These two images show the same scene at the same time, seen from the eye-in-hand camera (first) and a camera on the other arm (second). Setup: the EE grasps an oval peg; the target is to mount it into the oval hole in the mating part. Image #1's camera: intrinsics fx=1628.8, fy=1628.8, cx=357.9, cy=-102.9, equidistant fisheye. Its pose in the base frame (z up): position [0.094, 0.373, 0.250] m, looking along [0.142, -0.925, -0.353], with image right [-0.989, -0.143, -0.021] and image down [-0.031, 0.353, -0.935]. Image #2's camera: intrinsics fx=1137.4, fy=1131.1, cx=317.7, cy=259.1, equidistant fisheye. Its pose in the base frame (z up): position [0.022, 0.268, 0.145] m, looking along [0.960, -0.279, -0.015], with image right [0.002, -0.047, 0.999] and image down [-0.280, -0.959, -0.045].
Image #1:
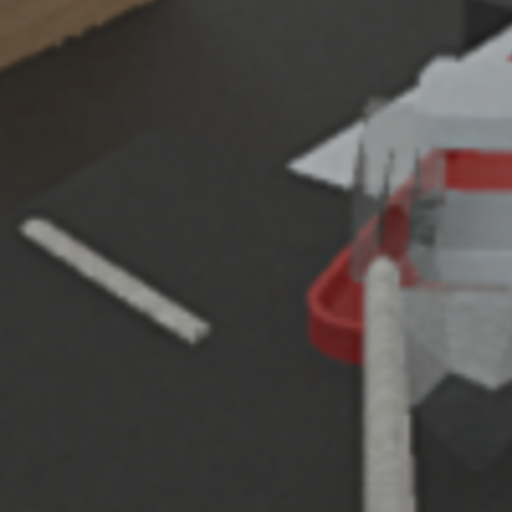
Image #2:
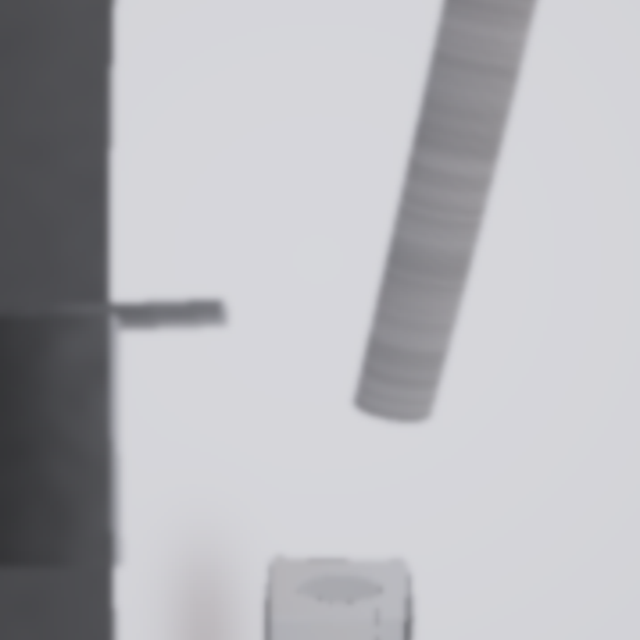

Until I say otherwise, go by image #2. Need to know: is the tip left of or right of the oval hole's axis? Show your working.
Tip at [391, 412], oval hole at [339, 587]
Gap along the axis ≈ 19.4 mm
Pushed straight in, it lands at [381, 588]
Its miss has a component of 42.6 px right
Scale that way ≈ 10.3 px/mm
Offset = 42.6 / 10.3 = 4.1 mm
=> right
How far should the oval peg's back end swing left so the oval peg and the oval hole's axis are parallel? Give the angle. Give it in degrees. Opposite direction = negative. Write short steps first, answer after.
Tip at [391, 412]
30 mm back along its center line: [468, 94]
If it were straight, that would be at [405, 79]
The difference has a component of 62.2 px right
At about 12.51 px/mm, that's 62.2 / 12.51 = 5.0 mm
Its back end leans asin(5.0 / 30) = 10° that way, so its tip points left
=> 10
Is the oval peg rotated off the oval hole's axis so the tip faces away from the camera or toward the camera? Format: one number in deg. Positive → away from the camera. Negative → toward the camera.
5
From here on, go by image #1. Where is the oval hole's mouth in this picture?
[394, 234]
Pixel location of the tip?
[382, 286]
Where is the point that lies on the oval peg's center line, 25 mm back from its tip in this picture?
[385, 381]
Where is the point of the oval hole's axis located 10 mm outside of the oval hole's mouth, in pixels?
[387, 275]
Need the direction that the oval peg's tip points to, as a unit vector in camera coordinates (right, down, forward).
[0.00, -0.13, 0.99]
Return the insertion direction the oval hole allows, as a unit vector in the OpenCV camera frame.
[0.09, -0.29, 0.95]
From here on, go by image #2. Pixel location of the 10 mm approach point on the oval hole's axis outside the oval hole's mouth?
[342, 500]
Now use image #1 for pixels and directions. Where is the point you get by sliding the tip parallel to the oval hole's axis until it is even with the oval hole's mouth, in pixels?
[395, 204]
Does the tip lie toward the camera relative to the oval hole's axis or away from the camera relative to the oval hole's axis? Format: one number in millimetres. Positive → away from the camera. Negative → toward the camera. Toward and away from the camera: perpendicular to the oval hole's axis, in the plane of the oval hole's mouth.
-4.1
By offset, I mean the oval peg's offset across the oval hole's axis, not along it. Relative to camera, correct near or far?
Far
